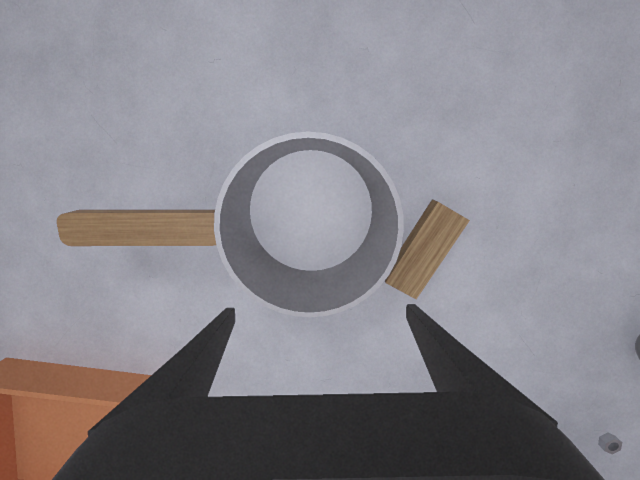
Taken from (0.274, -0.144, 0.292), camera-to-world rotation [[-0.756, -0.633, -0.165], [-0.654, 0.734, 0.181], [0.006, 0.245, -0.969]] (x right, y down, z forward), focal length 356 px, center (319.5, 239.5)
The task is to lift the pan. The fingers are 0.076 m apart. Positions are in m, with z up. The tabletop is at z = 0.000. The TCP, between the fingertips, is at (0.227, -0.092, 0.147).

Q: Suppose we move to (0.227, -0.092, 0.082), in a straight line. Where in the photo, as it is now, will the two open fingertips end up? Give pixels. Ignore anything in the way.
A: (258, 267) and (380, 265)

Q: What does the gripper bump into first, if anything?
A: Nothing
